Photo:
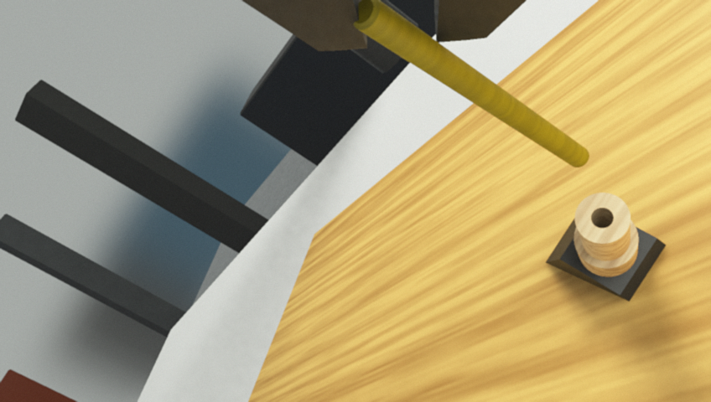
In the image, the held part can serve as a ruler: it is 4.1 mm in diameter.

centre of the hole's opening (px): (602, 217)
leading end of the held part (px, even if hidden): (579, 157)
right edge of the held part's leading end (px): (587, 156)
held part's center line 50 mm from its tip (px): (432, 58)
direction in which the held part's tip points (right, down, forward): [0.63, 0.21, 0.75]
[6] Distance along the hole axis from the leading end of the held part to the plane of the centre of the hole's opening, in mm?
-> Hard to tell when looking along the axis: probably 28 to 47 mm. A side view would settle it.
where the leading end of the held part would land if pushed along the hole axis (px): (591, 210)
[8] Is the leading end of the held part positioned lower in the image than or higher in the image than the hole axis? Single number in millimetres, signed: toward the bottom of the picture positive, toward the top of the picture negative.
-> -2.0
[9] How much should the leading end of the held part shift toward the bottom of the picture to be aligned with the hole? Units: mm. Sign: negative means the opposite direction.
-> 2.0
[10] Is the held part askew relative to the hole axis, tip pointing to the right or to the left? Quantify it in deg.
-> right, 18°
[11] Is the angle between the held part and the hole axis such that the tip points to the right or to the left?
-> right
